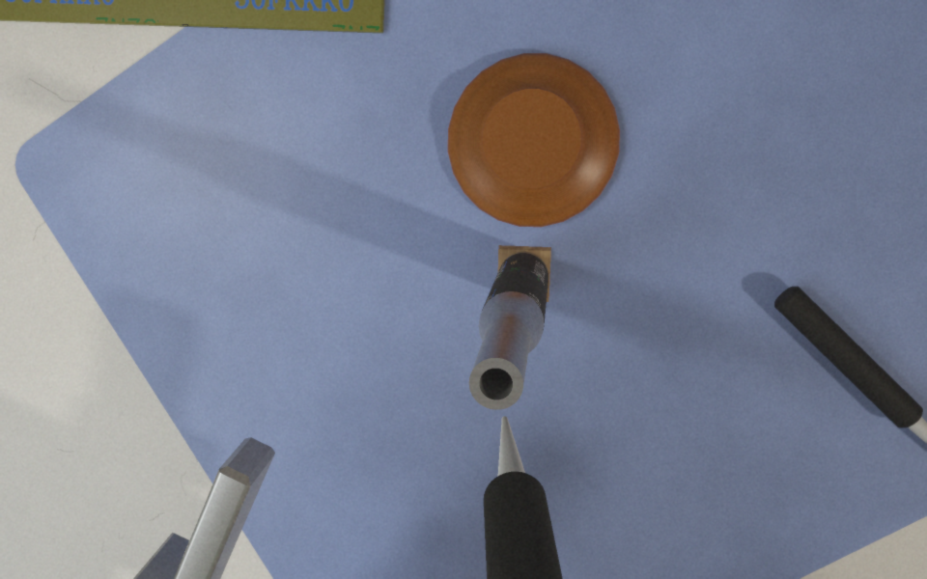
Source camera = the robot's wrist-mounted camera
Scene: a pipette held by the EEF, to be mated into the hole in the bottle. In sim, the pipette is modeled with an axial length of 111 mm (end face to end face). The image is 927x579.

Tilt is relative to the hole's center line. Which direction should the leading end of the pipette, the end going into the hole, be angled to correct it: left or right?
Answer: right
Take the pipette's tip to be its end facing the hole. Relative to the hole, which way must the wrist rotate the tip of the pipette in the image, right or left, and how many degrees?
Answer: Right, 7 degrees
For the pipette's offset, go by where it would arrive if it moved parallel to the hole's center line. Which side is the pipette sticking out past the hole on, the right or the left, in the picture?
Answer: right
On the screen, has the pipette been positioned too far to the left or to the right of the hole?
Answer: It has been positioned too far to the right.
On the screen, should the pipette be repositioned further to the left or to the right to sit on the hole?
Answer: It should be repositioned further to the left.
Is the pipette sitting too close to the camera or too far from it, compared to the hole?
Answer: Too far
